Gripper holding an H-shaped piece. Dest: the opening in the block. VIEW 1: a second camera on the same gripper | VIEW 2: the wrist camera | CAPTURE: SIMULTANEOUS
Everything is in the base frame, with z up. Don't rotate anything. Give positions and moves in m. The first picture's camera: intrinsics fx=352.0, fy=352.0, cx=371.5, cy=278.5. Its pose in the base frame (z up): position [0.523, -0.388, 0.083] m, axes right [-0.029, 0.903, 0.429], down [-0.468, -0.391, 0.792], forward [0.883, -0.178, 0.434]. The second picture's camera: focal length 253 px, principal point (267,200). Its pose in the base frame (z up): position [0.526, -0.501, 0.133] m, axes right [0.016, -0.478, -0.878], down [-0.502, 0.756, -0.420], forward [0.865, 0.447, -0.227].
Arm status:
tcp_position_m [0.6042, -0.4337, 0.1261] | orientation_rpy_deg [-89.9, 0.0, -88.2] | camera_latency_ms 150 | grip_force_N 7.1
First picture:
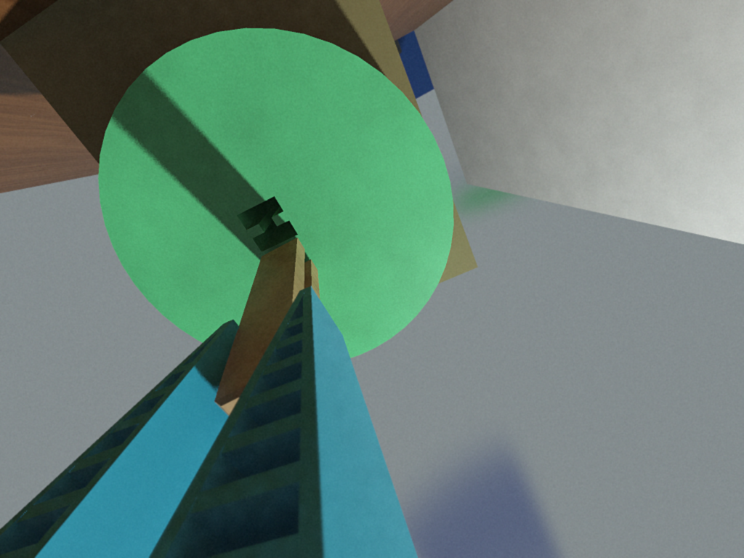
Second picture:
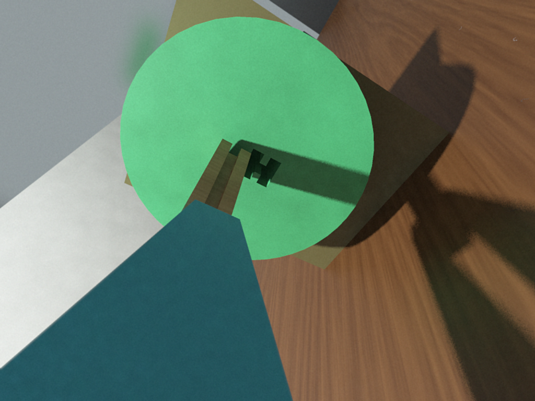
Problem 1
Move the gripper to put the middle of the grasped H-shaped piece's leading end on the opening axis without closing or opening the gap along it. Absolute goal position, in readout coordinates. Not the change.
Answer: [0.6042, -0.4342, 0.1079]
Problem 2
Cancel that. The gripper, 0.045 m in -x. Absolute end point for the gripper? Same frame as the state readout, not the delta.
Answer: [0.5592, -0.4337, 0.1261]
